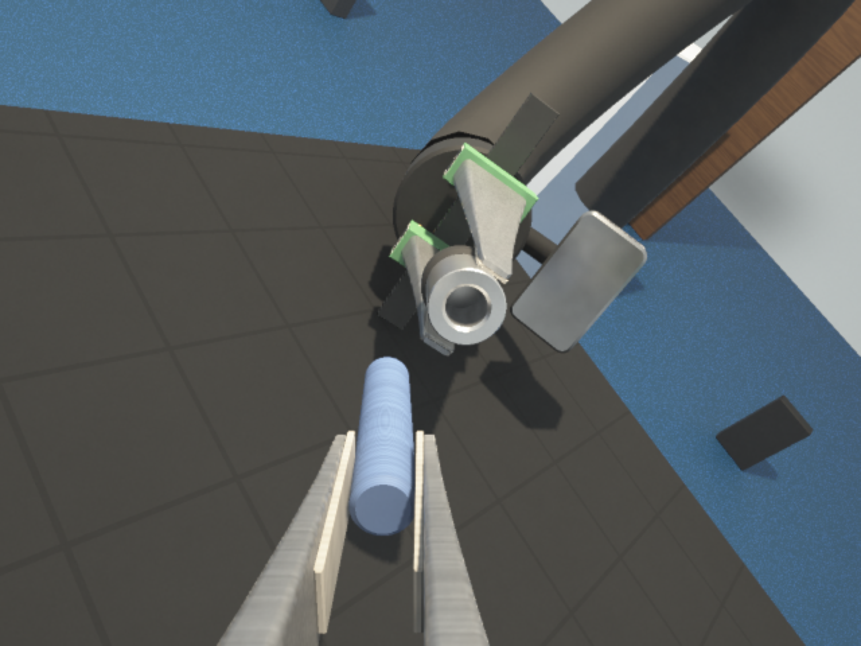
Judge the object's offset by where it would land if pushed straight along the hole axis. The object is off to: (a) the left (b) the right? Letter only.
a
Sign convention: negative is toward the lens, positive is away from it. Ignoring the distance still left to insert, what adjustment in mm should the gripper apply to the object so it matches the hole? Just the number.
-15.4
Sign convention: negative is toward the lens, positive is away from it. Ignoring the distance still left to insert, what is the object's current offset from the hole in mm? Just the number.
15.4
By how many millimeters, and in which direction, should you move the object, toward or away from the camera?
15.4 mm toward the camera
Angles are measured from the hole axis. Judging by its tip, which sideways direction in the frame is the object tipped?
Left
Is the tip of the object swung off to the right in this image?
No.
